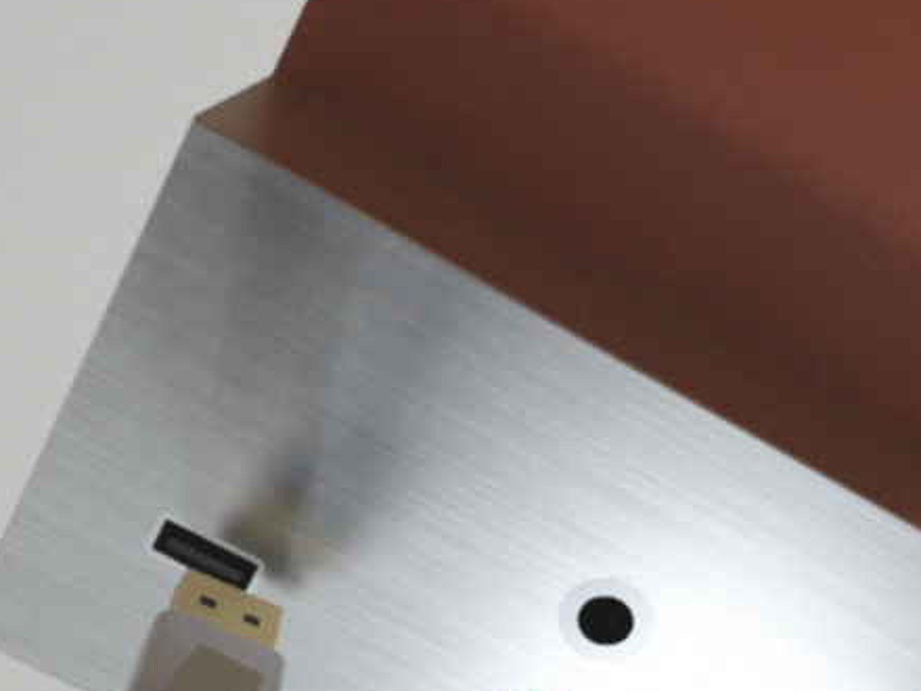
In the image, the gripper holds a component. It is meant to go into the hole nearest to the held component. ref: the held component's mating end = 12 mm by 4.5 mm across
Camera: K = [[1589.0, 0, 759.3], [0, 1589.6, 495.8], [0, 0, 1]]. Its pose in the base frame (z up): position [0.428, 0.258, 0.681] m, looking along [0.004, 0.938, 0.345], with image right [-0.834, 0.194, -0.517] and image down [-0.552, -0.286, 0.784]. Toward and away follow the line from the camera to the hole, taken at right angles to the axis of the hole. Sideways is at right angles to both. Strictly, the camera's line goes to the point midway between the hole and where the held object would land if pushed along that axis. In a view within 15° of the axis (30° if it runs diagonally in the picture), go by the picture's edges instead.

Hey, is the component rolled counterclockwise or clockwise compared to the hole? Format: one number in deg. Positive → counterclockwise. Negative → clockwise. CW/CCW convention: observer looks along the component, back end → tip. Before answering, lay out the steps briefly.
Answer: Across its tip, its midline runs from (179, 581) to (275, 621)
Matched to the hole, that would run from (179, 582) to (276, 620)
So it's rolled about 1° clockwise
Answer: -1
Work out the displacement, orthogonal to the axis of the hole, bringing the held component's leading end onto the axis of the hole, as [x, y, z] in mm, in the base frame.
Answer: [5.1, -1.1, -0.2]
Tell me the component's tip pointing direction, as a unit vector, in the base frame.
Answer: [0.38, 0.92, 0.04]
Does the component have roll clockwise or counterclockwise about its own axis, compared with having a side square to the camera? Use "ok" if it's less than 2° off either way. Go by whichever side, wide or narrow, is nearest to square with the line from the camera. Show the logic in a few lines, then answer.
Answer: Across its tip, its midline runs from (179, 581) to (275, 621)
Square to the camera, that would run from (176, 589) to (279, 613)
So it's rolled about 12° clockwise
Answer: clockwise
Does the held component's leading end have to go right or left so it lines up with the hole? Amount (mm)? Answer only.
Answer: 5.2 mm left
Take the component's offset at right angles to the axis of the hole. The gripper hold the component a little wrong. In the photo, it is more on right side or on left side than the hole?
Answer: Right side
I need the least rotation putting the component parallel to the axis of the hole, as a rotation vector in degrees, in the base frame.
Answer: [-2, 0, 10]
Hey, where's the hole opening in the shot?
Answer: (205, 557)
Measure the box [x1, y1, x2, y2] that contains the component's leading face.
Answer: [171, 566, 284, 635]
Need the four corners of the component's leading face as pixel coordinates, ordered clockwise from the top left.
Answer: (187, 566), (284, 606), (267, 635), (171, 595)
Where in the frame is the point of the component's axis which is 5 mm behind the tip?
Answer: (222, 623)
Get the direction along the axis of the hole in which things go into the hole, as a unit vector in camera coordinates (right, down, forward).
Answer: [0.01, -0.40, 0.92]
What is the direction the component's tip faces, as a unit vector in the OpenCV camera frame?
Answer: [-0.16, -0.45, 0.88]
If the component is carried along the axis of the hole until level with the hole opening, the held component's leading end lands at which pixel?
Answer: (244, 578)
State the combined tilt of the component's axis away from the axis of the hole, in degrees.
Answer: 10
